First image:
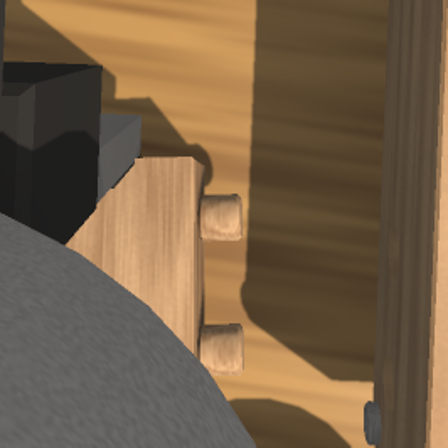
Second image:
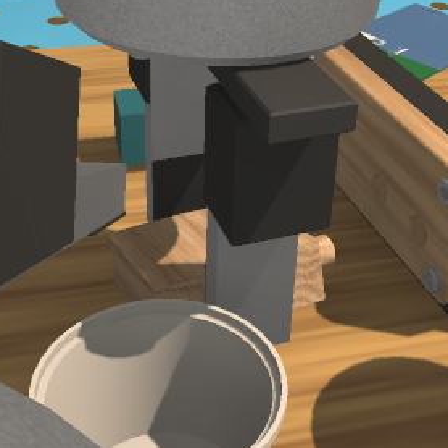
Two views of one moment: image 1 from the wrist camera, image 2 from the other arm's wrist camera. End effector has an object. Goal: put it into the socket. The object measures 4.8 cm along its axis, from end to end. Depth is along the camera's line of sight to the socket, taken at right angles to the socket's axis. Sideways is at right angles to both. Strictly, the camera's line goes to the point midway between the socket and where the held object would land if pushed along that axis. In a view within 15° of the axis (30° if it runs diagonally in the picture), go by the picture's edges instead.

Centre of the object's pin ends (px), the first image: (242, 281)
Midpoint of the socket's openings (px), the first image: (391, 318)
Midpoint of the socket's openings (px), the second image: (397, 209)
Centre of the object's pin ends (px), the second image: (309, 236)
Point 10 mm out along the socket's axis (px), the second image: (363, 215)
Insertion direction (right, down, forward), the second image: [0.93, -0.14, 0.34]
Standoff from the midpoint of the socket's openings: 23.9 mm
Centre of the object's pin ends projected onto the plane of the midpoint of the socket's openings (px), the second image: (389, 220)
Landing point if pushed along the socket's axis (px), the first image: (385, 287)
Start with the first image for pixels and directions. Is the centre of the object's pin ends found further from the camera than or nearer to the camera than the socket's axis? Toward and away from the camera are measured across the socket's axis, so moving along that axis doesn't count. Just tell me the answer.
Further
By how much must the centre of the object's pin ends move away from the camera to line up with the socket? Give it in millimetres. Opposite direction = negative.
-4.1
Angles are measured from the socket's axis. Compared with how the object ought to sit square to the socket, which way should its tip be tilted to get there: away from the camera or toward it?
Away from the camera
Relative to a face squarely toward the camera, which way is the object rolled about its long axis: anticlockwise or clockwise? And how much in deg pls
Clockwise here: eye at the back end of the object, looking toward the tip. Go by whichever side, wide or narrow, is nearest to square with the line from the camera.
Clockwise, 4°
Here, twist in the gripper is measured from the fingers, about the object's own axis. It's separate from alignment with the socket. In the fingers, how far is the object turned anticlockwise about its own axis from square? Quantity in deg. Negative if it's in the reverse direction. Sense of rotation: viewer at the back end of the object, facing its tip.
16
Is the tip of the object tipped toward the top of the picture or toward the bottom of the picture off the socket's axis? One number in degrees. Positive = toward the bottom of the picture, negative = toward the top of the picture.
-3
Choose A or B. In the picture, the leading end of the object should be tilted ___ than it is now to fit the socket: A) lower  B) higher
A
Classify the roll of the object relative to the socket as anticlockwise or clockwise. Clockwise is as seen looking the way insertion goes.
Anticlockwise
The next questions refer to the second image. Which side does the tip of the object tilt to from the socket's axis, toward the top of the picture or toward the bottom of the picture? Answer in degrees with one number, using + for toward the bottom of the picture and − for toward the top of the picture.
-4
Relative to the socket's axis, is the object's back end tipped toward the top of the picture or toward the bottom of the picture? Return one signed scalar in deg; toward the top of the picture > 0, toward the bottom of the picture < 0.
-4
